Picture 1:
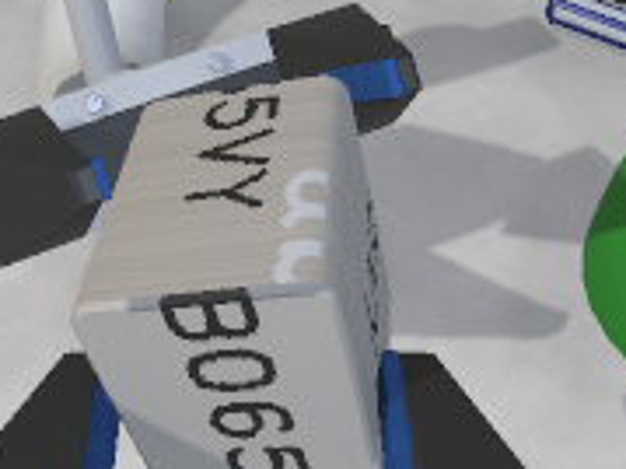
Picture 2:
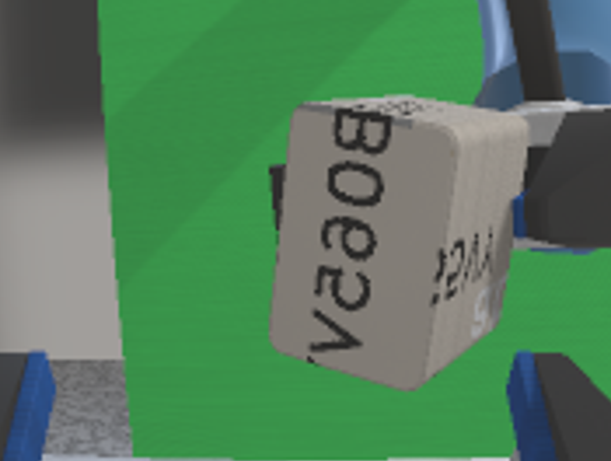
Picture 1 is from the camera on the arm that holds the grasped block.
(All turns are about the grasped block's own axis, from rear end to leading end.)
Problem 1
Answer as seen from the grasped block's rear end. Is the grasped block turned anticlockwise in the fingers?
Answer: yes

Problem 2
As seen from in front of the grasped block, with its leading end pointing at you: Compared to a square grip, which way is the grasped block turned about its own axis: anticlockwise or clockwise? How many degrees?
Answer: clockwise, 14°
